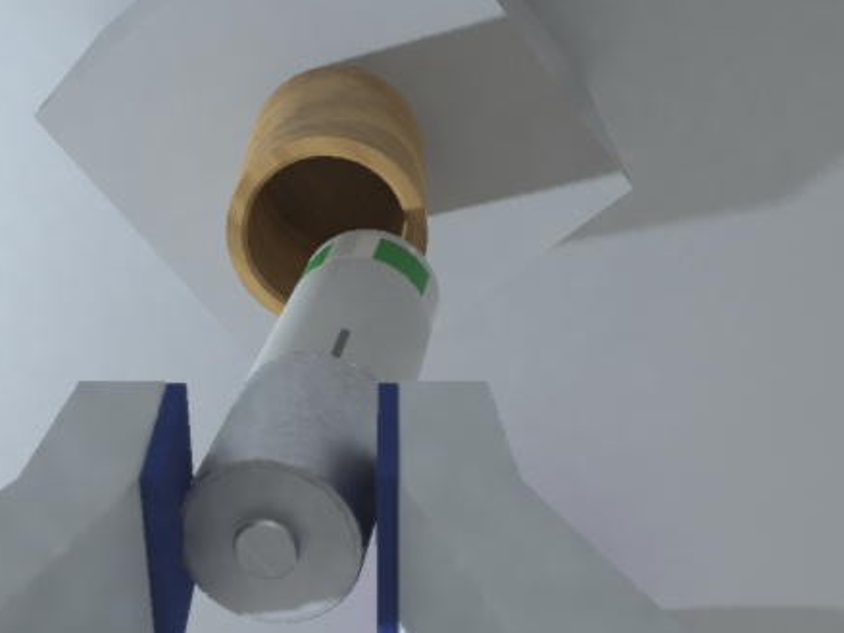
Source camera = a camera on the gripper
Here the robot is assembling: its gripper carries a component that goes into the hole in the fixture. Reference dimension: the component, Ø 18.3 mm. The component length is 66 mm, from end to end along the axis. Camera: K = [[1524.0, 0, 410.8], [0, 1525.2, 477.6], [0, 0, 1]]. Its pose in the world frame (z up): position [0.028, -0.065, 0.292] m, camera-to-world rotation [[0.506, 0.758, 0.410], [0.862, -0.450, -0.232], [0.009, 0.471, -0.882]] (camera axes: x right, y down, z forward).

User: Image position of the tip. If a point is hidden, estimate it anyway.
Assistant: (370,294)
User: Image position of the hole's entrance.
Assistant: (327,236)
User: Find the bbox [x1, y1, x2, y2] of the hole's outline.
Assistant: [246, 157, 407, 311]
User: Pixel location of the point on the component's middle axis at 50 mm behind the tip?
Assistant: (298,471)
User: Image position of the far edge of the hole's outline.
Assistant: (321,310)
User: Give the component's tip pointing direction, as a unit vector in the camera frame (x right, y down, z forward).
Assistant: [0.13, -0.47, 0.87]
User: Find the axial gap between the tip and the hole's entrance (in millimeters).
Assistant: 2 mm
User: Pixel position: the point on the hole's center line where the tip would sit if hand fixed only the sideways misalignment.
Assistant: (326,242)
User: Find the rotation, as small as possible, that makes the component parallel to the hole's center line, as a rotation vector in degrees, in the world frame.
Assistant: [-7, 4, 0]
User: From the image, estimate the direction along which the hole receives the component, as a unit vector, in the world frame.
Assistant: [0.00, 0.00, -1.00]
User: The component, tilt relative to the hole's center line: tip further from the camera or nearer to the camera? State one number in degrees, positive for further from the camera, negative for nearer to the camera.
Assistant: -1
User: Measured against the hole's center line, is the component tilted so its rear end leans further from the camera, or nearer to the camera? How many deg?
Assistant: Further, 1 degree
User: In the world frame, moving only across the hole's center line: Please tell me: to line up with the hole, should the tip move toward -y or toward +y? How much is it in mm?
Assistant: -y, 1 mm
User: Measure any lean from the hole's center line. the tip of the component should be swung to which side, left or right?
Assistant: left
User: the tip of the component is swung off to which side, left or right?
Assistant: right
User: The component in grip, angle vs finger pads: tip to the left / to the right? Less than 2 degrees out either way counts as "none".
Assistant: Right
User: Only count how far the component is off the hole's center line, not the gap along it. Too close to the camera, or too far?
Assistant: Too far.
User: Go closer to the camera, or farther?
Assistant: Closer.
